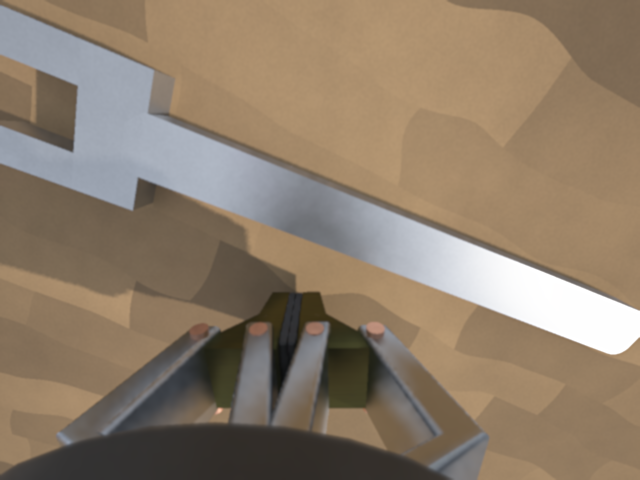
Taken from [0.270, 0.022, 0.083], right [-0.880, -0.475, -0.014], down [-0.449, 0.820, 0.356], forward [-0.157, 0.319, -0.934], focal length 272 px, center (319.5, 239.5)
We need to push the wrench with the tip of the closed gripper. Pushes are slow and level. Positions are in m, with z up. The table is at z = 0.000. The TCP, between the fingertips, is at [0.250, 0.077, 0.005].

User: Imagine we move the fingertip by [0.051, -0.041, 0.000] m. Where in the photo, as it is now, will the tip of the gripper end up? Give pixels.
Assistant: [197, 127]

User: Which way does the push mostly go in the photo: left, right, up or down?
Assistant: up

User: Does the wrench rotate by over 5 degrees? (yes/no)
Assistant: yes

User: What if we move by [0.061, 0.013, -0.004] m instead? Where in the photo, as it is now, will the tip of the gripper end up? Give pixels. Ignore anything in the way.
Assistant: [120, 264]

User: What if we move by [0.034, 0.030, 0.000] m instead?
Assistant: [176, 340]

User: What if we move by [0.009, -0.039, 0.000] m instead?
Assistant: [330, 210]
